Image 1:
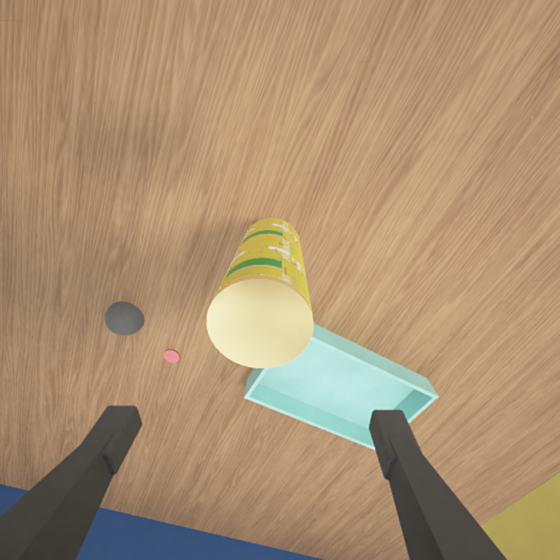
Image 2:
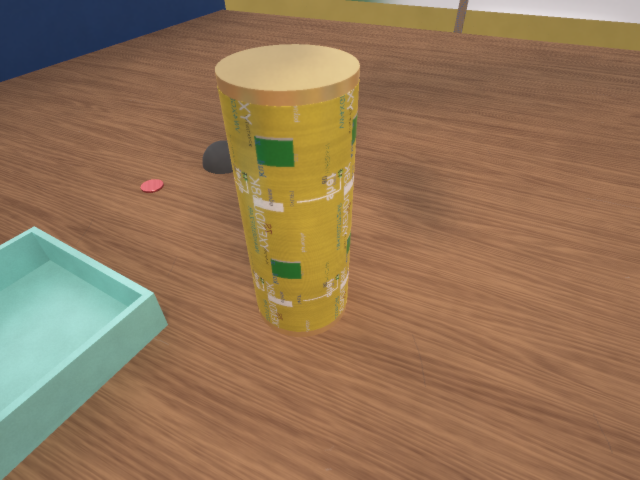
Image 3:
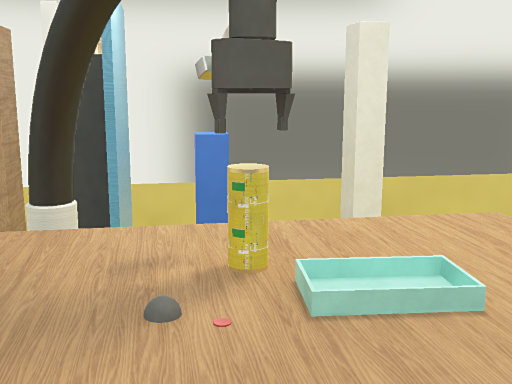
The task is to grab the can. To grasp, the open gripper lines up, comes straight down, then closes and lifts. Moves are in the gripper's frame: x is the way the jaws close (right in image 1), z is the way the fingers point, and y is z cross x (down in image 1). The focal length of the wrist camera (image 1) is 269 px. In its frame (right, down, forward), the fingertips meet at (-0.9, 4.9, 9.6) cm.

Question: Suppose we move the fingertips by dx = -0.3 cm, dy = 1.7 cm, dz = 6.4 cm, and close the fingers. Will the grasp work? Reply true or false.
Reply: false
